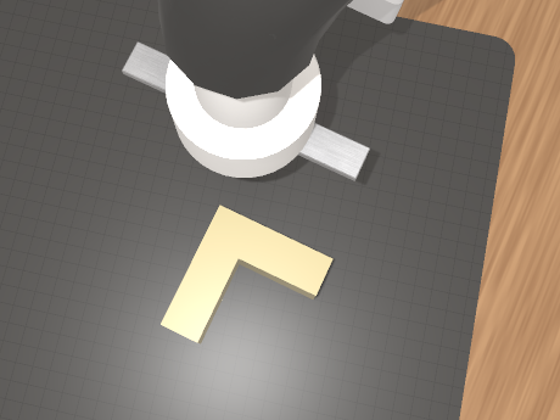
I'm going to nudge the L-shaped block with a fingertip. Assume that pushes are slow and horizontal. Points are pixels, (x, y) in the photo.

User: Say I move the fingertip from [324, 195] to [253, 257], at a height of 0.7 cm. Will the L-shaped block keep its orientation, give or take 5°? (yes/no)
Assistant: yes
